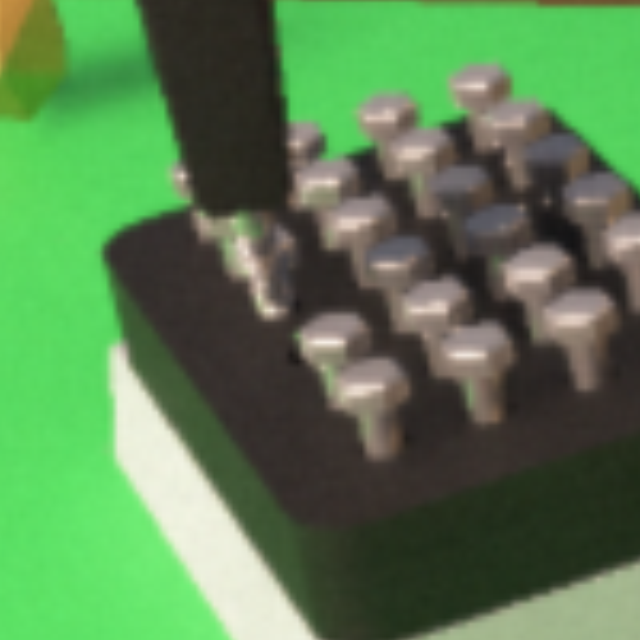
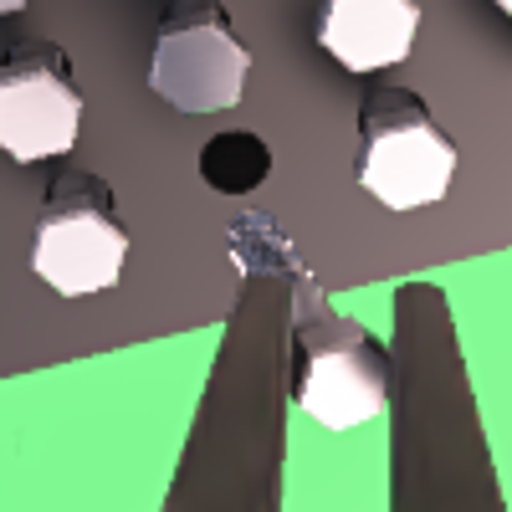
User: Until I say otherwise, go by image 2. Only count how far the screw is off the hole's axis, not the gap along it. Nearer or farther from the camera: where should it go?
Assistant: nearer
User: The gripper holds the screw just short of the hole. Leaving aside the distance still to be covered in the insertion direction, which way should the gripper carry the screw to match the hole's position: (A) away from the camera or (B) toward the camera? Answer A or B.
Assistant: B
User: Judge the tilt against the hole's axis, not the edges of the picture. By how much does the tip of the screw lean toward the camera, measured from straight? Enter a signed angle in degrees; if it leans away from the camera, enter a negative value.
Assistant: 4°
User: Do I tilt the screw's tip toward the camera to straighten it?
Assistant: No.
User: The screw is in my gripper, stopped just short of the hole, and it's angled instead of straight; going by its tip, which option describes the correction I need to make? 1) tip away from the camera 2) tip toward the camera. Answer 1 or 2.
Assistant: 1
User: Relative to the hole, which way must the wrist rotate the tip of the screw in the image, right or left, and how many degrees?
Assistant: Right, 14 degrees
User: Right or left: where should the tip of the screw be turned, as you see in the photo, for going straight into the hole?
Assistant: right
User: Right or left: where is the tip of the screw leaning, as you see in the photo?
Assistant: left
